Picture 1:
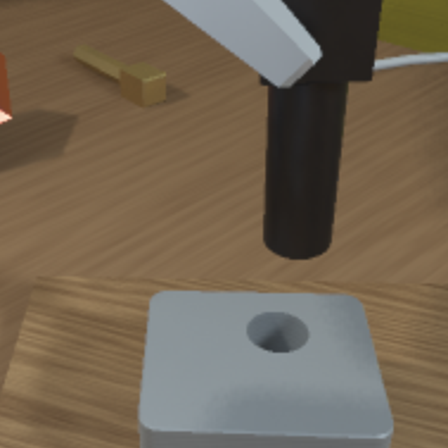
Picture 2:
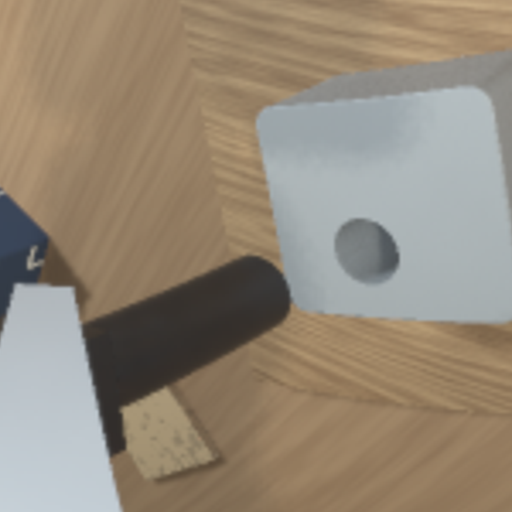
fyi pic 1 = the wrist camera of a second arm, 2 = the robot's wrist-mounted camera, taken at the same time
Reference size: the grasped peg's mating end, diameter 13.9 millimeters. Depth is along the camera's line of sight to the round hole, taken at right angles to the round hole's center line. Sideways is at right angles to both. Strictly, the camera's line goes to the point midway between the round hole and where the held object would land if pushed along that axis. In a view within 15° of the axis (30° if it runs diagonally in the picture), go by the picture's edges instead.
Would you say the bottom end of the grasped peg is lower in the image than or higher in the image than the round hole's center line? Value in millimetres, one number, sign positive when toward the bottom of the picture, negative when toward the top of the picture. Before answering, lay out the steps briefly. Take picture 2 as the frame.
Tip at (259, 291), round hole at (366, 252)
Gap along the axis ≈ 29.1 mm
Pushed straight in, it lands at (355, 227)
Its miss has a component of 26.4 px toward the top of the picture
Scale that way ≈ 4.98 px/mm
Offset = 26.4 / 4.98 = 5.3 mm
So: -5.3
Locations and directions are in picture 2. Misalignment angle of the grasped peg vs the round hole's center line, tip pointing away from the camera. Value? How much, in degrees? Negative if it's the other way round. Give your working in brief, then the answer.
Tip at (259, 291)
30 mm back along its center line: (128, 354)
If it were straight, that would be at (126, 368)
The difference has a component of 8.7 px nearer to the camera
At about 3.85 px/mm, that's 8.7 / 3.85 = 2.3 mm
Its tail end leans asin(2.3 / 30) = 4° that way, so its tip points further from the camera
So: 4
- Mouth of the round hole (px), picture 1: (277, 331)
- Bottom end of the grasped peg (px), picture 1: (296, 240)
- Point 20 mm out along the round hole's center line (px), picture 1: (283, 261)
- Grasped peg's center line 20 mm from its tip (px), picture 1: (302, 158)
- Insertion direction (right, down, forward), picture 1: [0.04, 0.82, 0.57]
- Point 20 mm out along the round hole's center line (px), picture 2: (304, 296)
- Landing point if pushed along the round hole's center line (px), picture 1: (286, 347)
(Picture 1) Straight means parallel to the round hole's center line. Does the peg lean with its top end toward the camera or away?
toward
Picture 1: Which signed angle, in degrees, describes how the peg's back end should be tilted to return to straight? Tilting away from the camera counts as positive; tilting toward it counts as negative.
+5°
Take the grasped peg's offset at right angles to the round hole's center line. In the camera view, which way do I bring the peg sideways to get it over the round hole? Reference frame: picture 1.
To the left
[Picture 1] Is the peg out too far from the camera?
No
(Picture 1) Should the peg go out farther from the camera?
Yes
